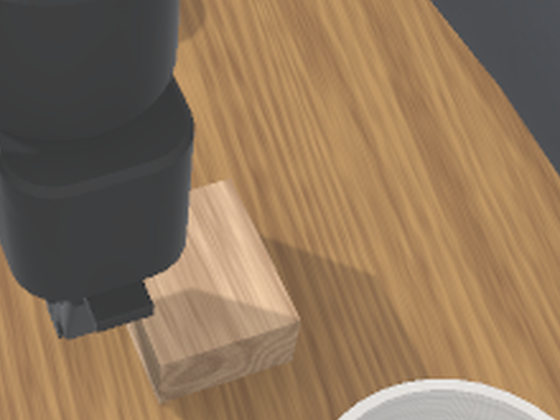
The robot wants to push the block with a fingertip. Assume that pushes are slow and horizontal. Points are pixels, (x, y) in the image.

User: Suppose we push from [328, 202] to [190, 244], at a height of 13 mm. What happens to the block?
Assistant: It slides, and turns counterclockwise by about 15° (seen from above).
